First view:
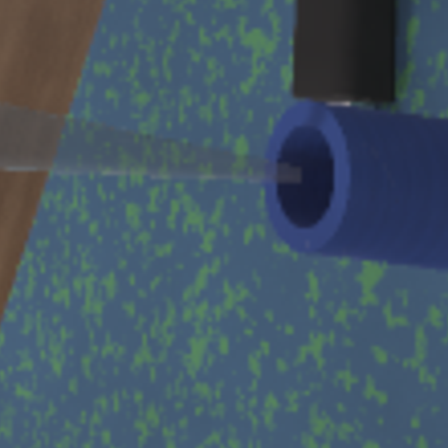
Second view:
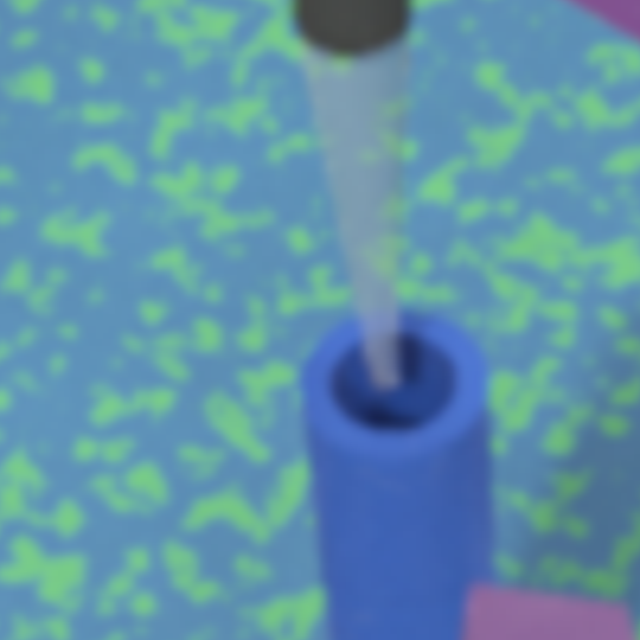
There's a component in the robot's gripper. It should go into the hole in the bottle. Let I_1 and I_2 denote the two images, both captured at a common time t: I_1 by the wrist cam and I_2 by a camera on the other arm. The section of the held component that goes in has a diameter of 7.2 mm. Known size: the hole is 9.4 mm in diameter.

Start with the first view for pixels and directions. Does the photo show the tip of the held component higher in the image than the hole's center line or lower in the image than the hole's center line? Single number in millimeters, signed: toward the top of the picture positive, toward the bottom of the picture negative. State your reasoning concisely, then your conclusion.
Leading end at (297, 174), hole at (304, 175)
Gap along the axis ≈ 0.2 mm
Pushed straight in, it lands at (299, 174)
Its miss has a component of 0.8 px toward the top of the picture
Scale that way ≈ 11.12 px/mm
Offset = 0.8 / 11.12 = 0.1 mm
So: 0.1

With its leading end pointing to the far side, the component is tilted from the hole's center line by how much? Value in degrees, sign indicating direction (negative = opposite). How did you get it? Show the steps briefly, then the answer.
If it were straight, the component would be seen about 60° from end-on
It's seen about 60° from end-on
Its tail end leans 60 - 60 = 0°
So: 0
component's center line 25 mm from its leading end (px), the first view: (31, 140)
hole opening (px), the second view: (393, 381)
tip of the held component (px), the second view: (382, 380)
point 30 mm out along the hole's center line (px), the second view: (371, 88)
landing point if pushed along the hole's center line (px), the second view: (383, 381)
